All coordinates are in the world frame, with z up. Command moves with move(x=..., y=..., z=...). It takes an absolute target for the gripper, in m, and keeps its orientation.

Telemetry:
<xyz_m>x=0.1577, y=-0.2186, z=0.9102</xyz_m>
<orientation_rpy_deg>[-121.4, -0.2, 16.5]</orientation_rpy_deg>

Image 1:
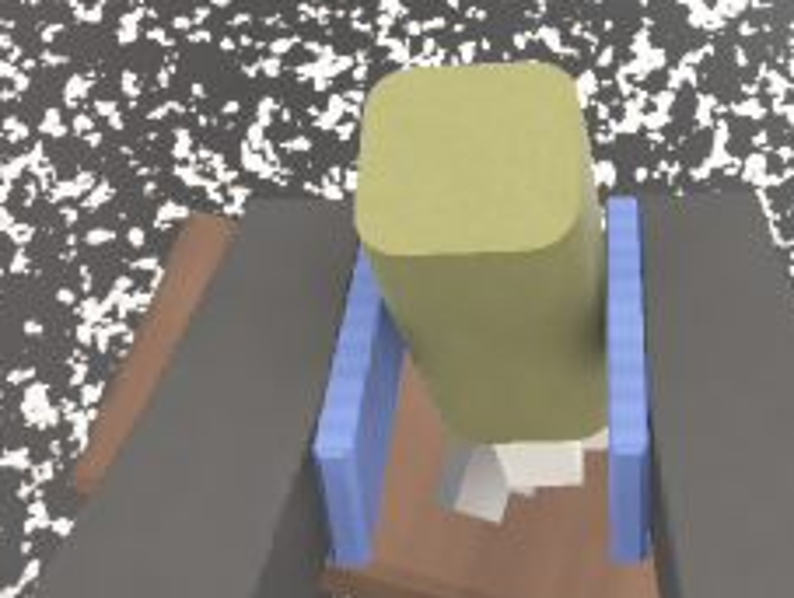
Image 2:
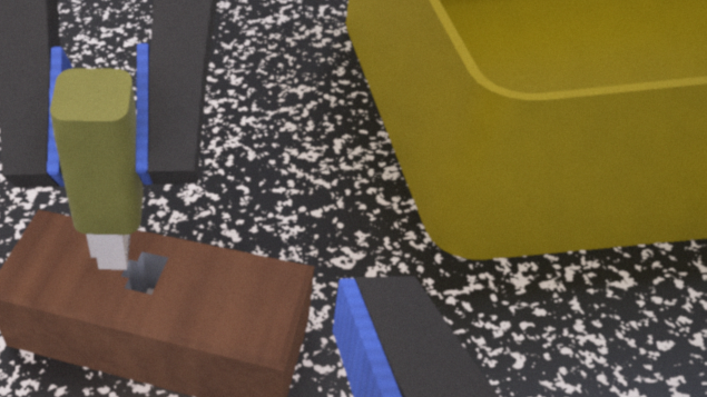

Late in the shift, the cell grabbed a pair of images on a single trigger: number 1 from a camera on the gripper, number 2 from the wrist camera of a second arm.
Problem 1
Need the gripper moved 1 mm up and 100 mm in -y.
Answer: move(x=0.1577, y=-0.3186, z=0.9112)
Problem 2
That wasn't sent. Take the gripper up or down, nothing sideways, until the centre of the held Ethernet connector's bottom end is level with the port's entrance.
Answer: move(x=0.1577, y=-0.2186, z=0.9013)
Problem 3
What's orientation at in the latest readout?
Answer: [-121.4, -0.2, 16.5]
